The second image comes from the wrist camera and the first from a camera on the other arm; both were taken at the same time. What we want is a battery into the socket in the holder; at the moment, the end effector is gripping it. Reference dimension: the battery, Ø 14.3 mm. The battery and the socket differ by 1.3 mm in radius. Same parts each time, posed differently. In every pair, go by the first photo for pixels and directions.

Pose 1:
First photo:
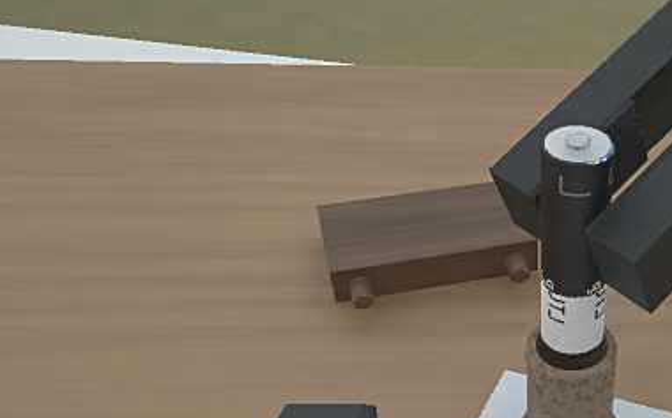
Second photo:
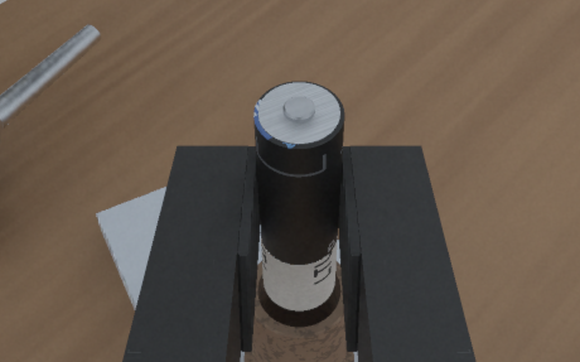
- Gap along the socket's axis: 4 mm

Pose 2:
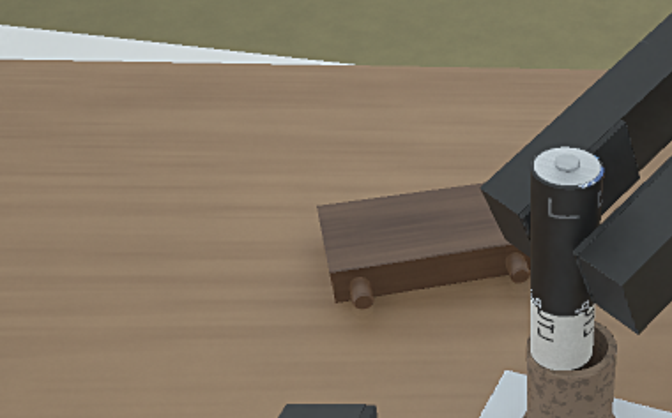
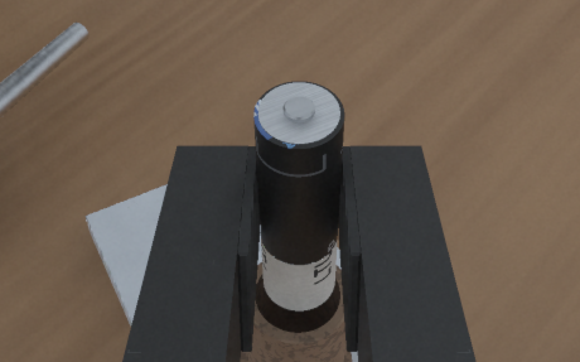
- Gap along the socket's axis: 0 mm

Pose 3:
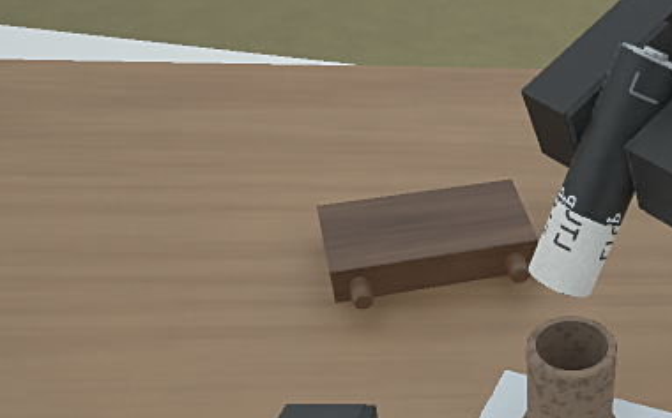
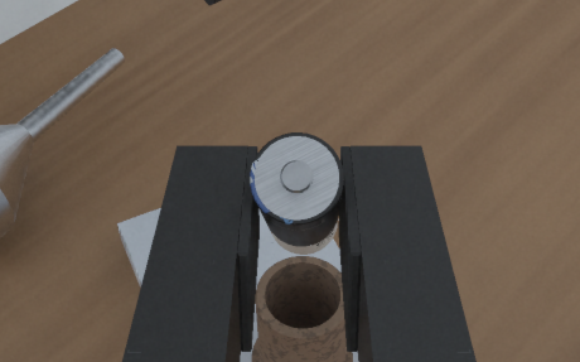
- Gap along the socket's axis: 22 mm

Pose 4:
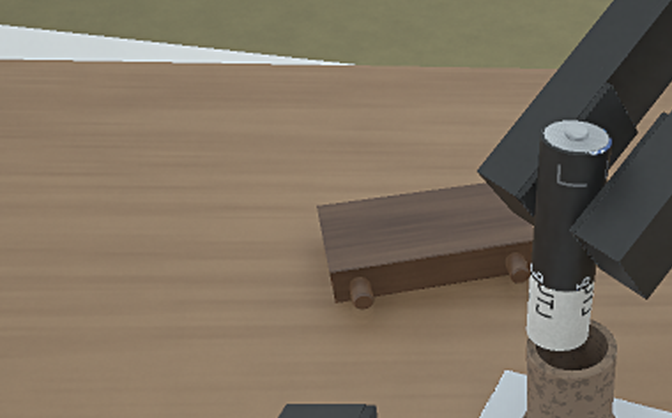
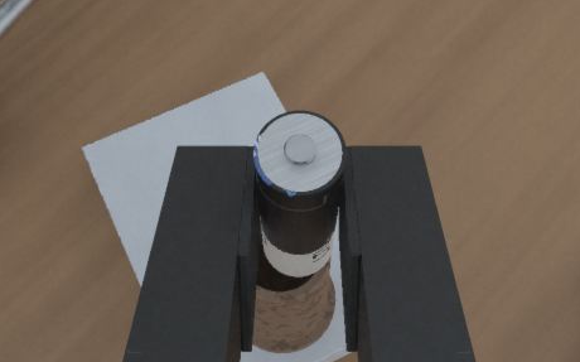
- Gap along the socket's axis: 2 mm

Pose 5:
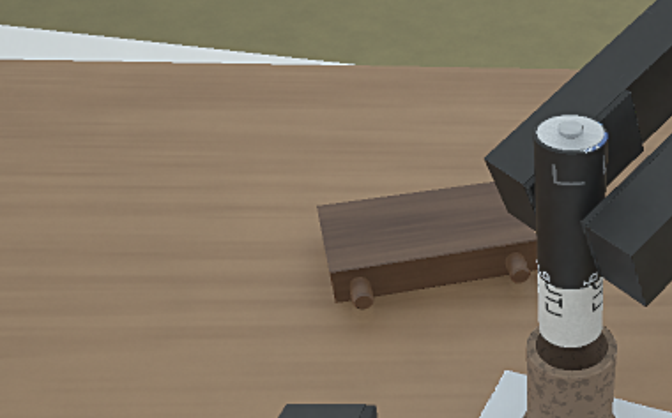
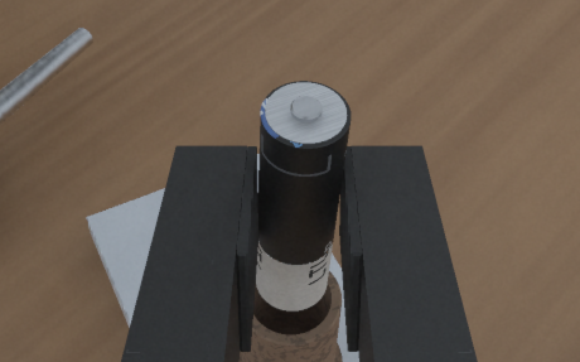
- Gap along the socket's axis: 6 mm

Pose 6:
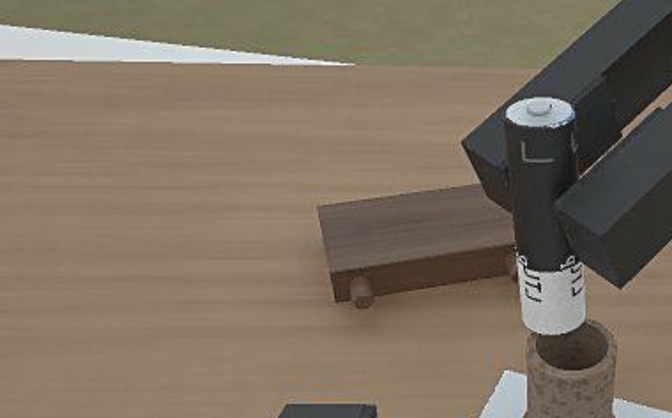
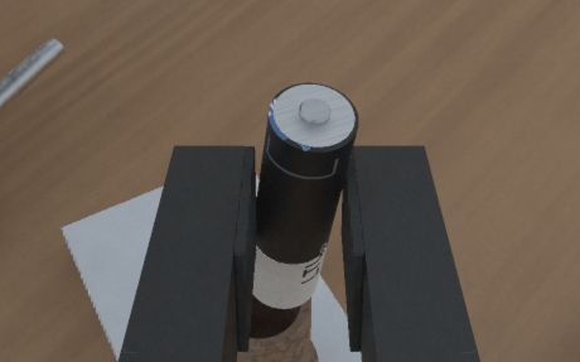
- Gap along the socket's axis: 7 mm
